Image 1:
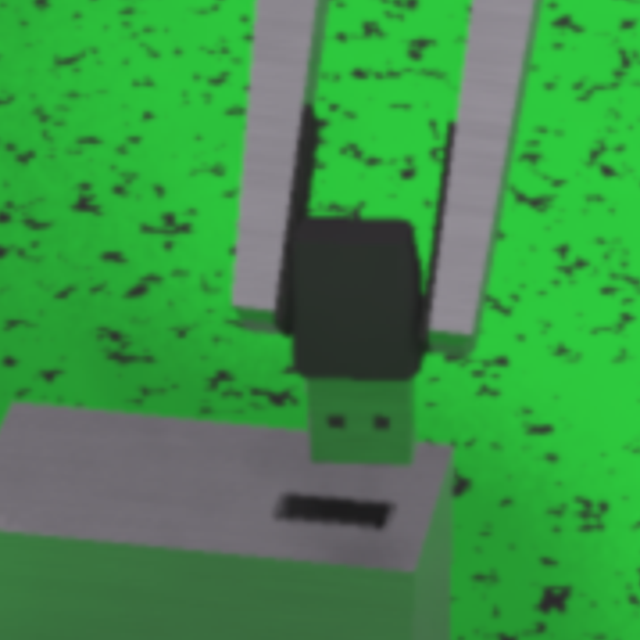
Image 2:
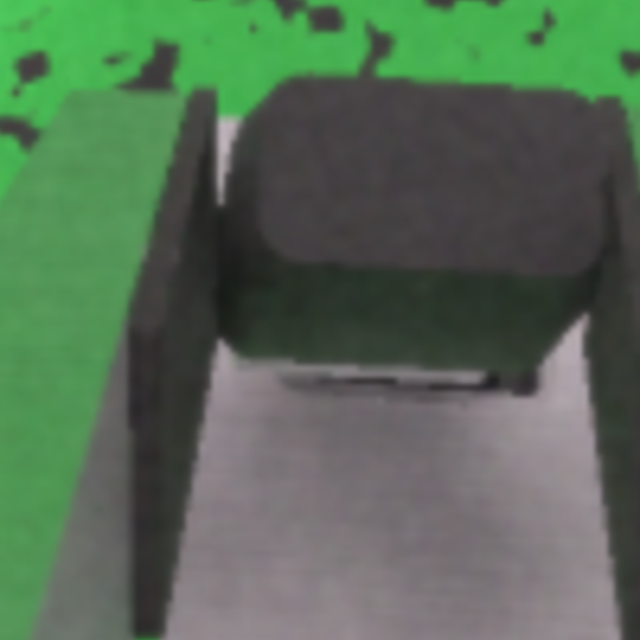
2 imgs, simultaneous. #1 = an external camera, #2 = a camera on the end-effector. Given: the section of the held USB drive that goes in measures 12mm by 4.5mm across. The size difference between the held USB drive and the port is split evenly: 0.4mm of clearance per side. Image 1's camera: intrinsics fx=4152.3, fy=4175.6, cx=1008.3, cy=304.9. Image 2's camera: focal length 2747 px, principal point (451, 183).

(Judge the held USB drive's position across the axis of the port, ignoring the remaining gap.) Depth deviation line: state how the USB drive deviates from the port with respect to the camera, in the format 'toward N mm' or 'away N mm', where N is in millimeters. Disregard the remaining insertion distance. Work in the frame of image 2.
toward 2.2 mm
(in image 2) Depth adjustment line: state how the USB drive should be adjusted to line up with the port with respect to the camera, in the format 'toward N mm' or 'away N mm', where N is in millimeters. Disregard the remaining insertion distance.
away 2.2 mm
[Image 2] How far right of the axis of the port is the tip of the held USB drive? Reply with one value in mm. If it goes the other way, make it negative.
-2.8
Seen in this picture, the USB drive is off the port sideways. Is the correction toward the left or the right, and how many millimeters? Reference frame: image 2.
Toward the right, 2.8 mm
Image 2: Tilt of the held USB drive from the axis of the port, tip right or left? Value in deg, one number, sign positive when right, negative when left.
-4
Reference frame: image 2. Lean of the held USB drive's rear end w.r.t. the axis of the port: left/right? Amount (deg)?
right, 4°
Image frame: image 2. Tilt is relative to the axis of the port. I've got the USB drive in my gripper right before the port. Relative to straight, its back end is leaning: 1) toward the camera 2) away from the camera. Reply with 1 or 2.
1
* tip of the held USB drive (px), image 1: (363, 456)
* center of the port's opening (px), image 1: (334, 511)
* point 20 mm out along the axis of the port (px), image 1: (335, 366)
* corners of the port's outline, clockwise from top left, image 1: (285, 494), (392, 504), (384, 528), (276, 518)
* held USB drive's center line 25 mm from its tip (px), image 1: (355, 263)
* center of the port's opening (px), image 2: (416, 337)
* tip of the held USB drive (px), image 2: (359, 331)
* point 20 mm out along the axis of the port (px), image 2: (445, 210)
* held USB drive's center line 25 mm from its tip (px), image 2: (421, 201)
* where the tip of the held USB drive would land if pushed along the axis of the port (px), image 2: (354, 369)
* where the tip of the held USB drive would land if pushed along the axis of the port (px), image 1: (363, 505)
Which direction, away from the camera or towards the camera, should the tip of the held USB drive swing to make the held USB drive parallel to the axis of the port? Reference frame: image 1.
away
